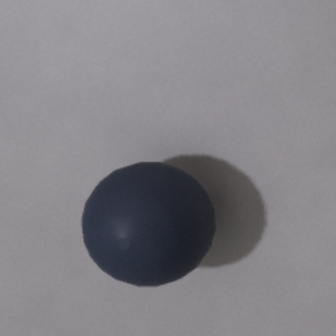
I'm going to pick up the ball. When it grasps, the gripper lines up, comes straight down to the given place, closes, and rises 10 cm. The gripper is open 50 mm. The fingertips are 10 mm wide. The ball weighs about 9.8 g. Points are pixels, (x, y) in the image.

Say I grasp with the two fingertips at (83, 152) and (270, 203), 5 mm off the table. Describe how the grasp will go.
It's held firmly, and lifts cleanly.
